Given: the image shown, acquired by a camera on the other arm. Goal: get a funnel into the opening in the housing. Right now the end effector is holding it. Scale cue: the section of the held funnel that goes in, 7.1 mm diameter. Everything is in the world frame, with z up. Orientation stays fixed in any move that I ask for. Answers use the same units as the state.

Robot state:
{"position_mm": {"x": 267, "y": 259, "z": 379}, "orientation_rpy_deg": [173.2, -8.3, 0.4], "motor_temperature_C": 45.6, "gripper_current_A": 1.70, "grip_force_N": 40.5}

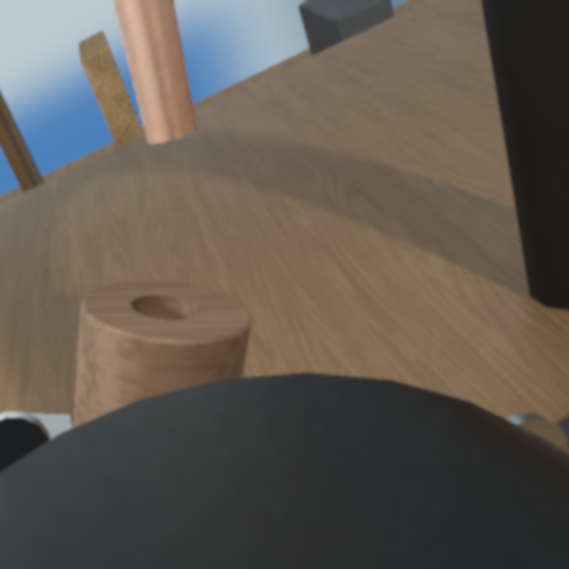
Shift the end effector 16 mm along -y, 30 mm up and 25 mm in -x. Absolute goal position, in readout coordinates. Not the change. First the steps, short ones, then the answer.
Now at {"x": 267, "y": 259, "z": 379}
Move by {"x": -25, "y": -16, "z": 30}
x: 267 - 25 = 242
y: 259 - 16 = 243
z: 379 + 30 = 409
Final answer: {"x": 242, "y": 243, "z": 409}
